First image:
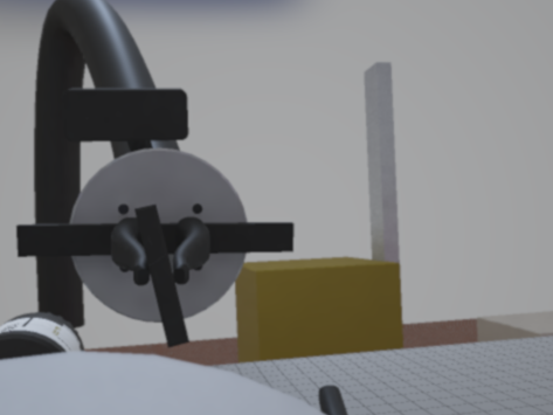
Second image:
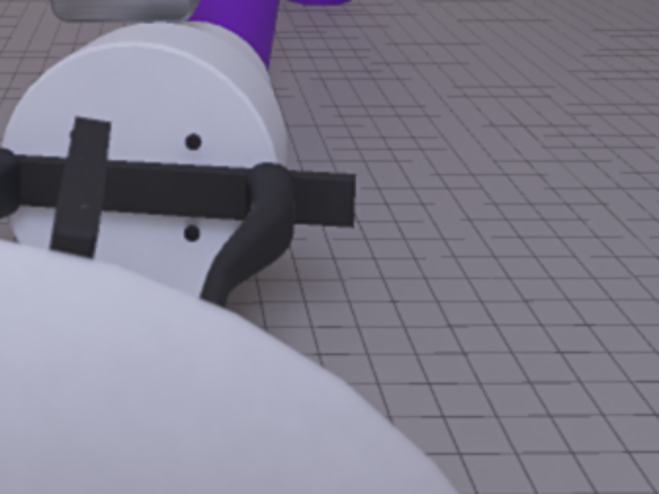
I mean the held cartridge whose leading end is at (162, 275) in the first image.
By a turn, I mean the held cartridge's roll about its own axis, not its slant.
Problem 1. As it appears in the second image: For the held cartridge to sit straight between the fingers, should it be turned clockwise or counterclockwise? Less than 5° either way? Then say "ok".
counterclockwise
